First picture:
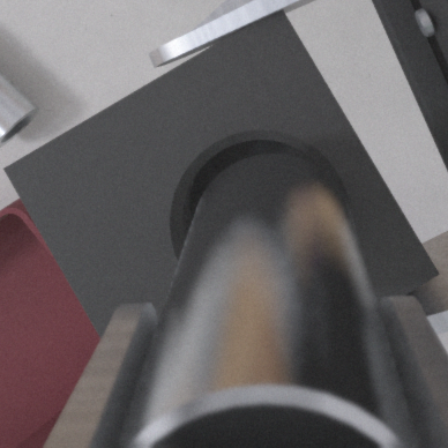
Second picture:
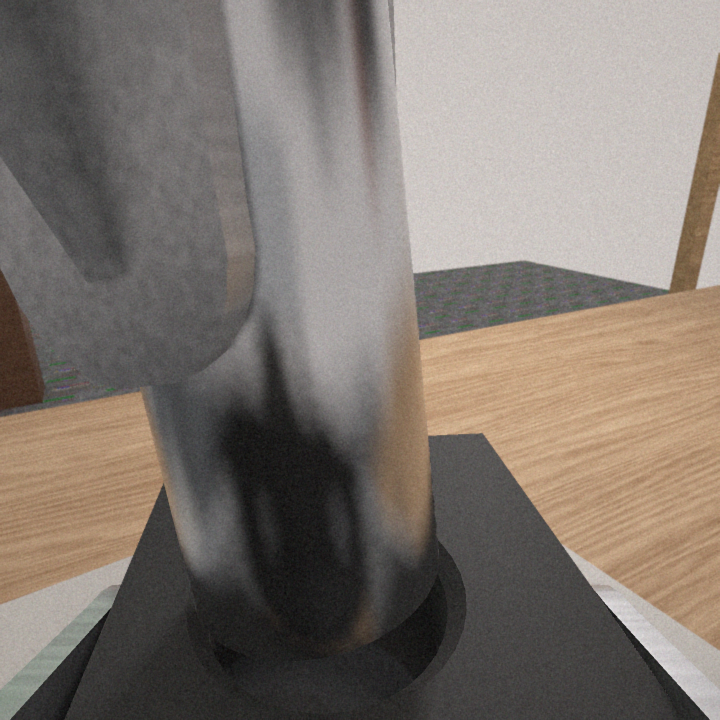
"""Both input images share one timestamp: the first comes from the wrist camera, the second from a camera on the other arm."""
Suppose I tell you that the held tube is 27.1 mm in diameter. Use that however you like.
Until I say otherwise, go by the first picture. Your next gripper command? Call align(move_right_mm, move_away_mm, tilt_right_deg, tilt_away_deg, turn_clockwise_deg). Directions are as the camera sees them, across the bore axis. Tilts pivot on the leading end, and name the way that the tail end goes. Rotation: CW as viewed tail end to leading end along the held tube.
align(-2.1, -0.3, 2, -9, 0)
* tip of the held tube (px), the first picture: (273, 231)
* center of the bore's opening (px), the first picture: (260, 221)
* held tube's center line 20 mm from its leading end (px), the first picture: (272, 297)
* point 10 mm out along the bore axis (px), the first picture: (260, 238)
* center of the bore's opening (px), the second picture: (328, 583)
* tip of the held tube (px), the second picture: (318, 559)
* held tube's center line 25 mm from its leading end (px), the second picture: (282, 345)
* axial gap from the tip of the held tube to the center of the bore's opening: 5.2 mm
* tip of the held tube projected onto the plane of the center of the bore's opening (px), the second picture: (318, 595)
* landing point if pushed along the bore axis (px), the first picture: (272, 222)
